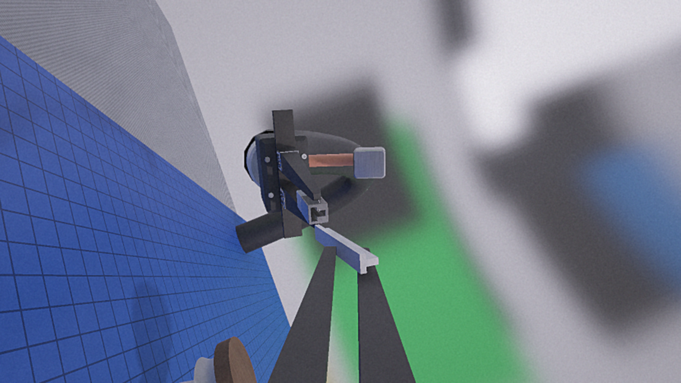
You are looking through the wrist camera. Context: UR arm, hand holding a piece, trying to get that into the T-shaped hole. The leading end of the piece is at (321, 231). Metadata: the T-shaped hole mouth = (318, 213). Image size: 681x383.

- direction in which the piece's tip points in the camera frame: [-0.37, -0.10, 0.93]
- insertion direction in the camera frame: [-0.31, -0.25, 0.92]
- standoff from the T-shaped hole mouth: 20 mm
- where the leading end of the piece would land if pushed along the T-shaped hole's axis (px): (313, 219)

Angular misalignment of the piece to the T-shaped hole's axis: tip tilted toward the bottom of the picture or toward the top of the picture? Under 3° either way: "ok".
down

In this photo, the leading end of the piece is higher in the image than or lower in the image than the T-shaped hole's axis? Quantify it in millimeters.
3 mm lower

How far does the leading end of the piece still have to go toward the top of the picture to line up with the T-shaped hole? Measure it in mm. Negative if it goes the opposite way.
3
